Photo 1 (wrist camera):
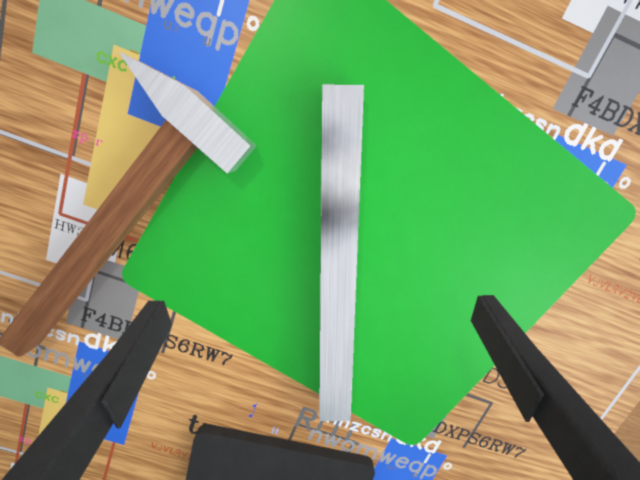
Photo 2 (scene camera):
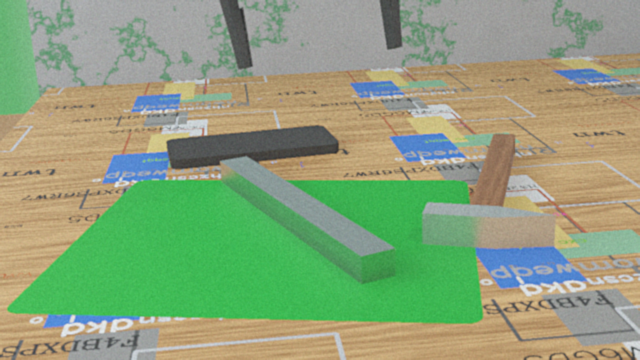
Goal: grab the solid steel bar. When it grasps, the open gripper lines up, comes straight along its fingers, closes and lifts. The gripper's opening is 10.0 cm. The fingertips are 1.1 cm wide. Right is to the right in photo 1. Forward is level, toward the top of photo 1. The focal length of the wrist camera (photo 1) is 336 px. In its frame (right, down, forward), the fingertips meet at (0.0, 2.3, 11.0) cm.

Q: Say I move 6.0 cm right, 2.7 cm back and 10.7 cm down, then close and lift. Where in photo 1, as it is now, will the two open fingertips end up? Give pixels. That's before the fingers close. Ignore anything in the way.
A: (335, 271) and (488, 268)

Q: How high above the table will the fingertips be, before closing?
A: 0.9 cm

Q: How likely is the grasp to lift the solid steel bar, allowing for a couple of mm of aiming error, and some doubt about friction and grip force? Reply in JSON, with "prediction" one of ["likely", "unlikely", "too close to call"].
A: {"prediction": "unlikely"}
